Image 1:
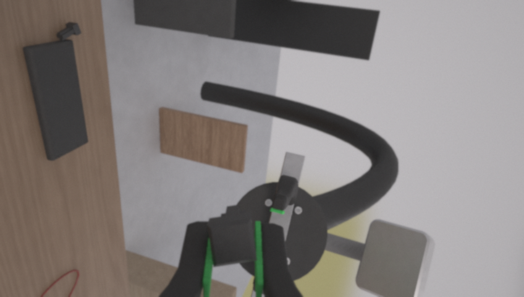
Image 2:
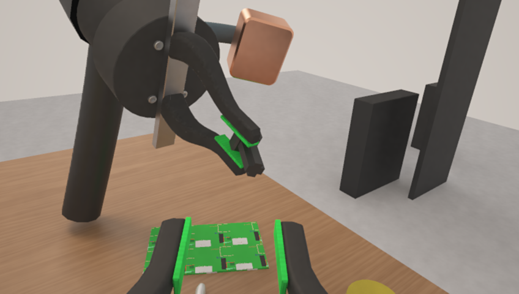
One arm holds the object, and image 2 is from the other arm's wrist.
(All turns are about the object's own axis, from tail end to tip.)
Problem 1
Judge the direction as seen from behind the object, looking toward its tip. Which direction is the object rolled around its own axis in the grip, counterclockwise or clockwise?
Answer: Counterclockwise
